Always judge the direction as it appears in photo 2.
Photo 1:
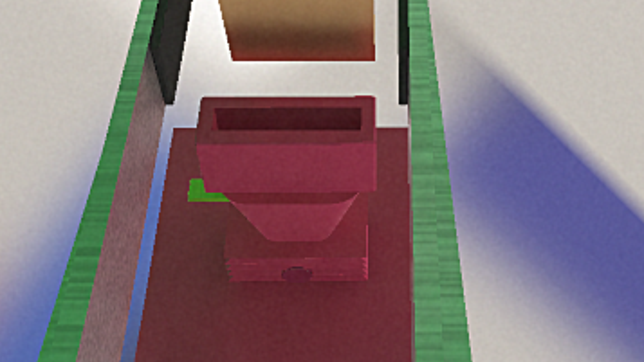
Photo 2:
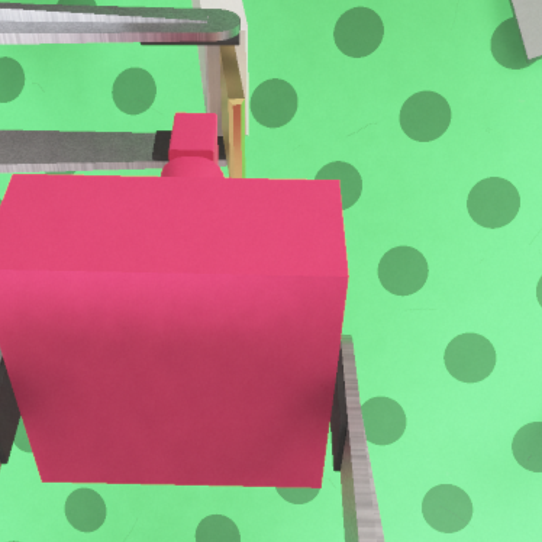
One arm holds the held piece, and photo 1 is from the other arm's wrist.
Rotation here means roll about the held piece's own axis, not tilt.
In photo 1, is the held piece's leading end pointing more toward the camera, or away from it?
Toward
